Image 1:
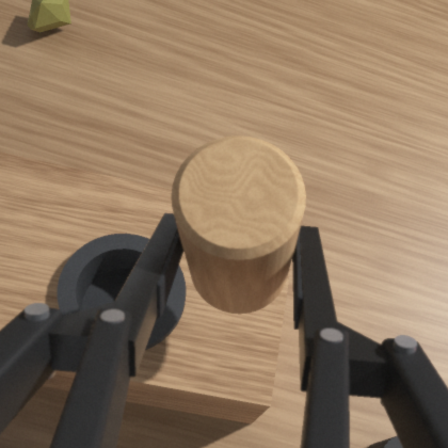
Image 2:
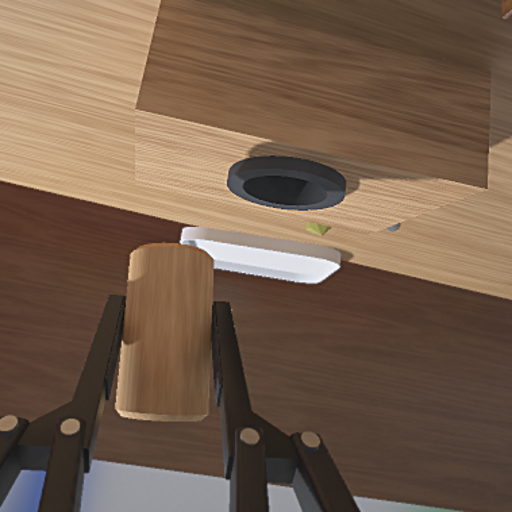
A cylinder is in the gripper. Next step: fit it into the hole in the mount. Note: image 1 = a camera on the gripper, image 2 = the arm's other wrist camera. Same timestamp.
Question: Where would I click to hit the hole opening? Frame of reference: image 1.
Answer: [122, 290]
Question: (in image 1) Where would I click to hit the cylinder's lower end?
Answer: [239, 267]
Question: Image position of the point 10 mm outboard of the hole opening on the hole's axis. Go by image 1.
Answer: [121, 280]
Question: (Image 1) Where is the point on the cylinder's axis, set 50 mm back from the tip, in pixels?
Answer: [239, 205]
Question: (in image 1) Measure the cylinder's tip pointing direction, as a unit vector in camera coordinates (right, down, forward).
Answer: [-0.05, 0.27, 0.96]
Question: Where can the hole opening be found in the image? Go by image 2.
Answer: [283, 191]
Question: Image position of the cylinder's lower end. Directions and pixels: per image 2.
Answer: [172, 253]
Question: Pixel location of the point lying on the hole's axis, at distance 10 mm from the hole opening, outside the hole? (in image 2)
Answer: [280, 215]
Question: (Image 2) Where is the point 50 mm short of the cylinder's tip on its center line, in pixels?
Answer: [163, 392]
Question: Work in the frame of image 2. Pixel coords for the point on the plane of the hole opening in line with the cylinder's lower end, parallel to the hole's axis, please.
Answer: [188, 174]
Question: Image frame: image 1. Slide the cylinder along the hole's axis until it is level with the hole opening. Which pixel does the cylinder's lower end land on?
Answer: [227, 300]
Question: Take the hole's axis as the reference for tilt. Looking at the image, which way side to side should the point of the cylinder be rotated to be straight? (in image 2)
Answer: Right
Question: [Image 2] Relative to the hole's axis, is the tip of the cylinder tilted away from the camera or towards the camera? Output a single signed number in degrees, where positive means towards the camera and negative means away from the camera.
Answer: -5
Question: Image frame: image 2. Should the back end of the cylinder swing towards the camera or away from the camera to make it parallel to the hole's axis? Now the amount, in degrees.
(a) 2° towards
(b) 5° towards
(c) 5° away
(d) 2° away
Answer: c
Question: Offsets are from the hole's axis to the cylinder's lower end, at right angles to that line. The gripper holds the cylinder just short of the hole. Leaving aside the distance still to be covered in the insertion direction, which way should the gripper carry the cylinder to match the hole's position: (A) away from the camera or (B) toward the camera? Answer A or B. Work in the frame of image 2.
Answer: A
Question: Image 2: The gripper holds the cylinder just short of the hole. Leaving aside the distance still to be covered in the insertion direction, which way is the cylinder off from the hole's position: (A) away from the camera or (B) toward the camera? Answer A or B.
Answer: B
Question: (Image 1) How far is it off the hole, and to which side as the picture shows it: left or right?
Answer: 38.5 mm to the right
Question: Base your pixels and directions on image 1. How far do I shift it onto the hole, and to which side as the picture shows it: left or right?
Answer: 38.5 mm to the left
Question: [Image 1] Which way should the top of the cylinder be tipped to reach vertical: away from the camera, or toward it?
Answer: away
